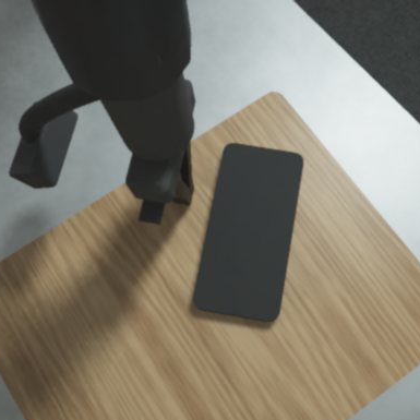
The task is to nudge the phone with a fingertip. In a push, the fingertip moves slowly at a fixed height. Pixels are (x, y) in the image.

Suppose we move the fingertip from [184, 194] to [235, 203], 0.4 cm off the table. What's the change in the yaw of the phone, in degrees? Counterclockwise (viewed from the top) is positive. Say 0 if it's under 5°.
-12
